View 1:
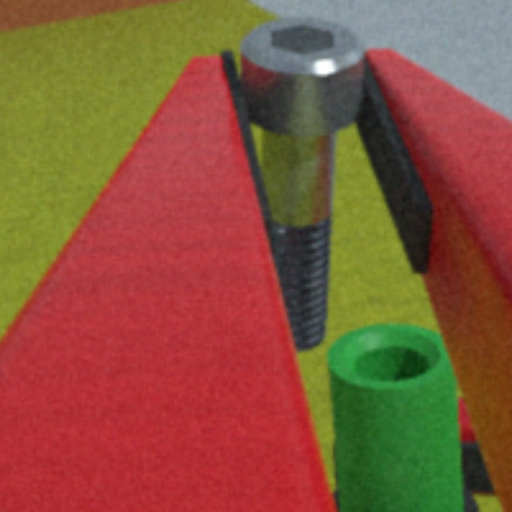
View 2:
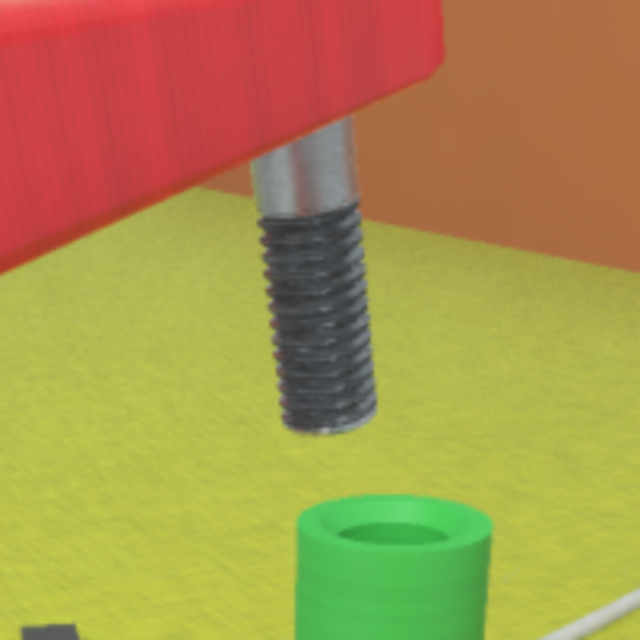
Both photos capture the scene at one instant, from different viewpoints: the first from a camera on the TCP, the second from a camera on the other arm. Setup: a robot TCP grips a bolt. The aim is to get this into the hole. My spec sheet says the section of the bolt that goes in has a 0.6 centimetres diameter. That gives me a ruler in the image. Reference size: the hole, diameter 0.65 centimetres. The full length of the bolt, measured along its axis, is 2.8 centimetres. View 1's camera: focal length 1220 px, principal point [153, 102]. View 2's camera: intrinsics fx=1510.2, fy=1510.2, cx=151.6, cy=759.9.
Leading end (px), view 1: [292, 332]
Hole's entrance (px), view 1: [390, 354]
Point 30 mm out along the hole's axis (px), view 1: [367, 24]
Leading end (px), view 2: [329, 418]
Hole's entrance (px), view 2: [394, 521]
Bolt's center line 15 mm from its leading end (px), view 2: [302, 159]
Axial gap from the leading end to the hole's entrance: 4.0 mm
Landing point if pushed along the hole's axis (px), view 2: [327, 483]
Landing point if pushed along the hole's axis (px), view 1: [296, 373]
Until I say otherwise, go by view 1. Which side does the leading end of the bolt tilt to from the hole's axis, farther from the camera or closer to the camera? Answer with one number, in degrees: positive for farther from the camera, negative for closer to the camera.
9
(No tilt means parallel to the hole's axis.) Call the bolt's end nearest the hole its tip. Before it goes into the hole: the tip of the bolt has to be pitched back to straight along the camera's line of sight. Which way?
Toward the lens
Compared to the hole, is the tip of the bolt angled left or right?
Left.
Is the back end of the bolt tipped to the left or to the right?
right
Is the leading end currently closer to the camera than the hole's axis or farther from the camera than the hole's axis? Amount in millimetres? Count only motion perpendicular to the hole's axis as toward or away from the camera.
Closer, 2.3 mm
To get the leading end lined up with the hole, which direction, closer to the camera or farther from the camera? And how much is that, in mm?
Farther, 2.3 mm
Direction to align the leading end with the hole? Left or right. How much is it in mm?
Right, 8.2 mm
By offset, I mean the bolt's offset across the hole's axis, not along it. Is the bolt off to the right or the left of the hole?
It's off to the left.
